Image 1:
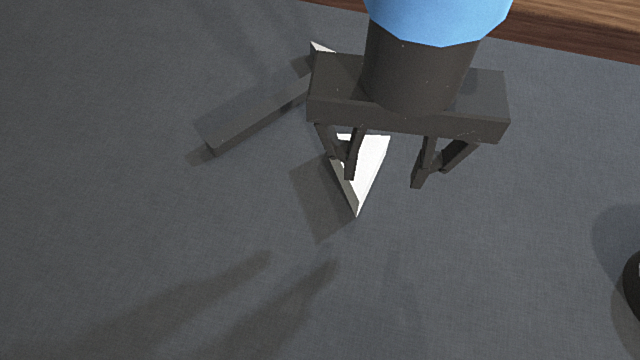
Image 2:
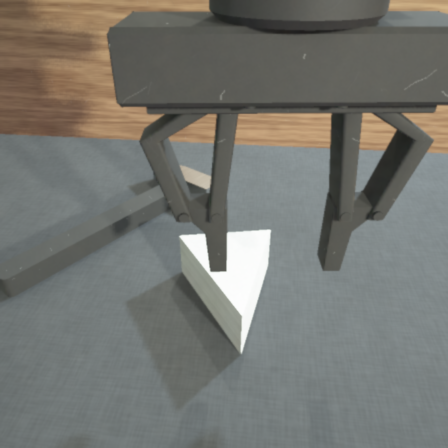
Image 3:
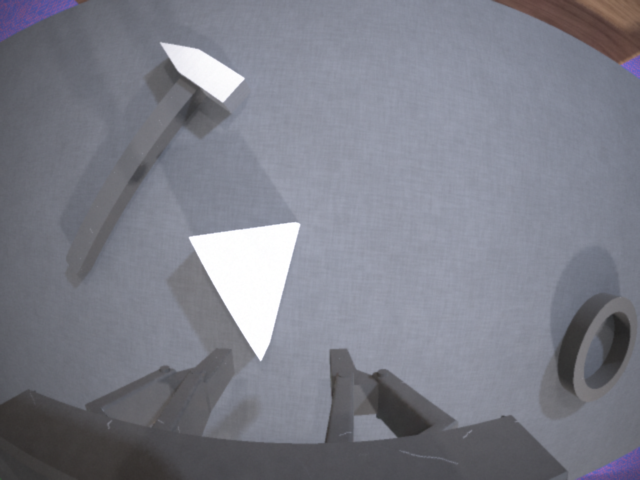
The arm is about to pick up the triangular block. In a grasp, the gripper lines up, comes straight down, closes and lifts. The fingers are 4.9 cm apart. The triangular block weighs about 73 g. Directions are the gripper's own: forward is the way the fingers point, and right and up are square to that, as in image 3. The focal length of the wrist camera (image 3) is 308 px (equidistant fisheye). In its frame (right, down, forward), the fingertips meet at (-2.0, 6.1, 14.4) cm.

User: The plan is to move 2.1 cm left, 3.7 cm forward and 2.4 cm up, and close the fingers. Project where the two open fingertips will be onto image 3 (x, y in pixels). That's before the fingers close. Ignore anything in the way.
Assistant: (214, 300) and (292, 299)

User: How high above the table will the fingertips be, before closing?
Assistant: 2.3 cm

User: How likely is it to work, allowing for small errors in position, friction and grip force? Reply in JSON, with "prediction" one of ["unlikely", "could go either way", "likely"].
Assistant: {"prediction": "likely"}

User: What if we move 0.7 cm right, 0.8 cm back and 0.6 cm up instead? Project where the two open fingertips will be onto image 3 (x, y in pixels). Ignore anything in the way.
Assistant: (241, 358) and (345, 357)

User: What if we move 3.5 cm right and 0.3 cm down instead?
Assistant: (301, 367) and (398, 362)
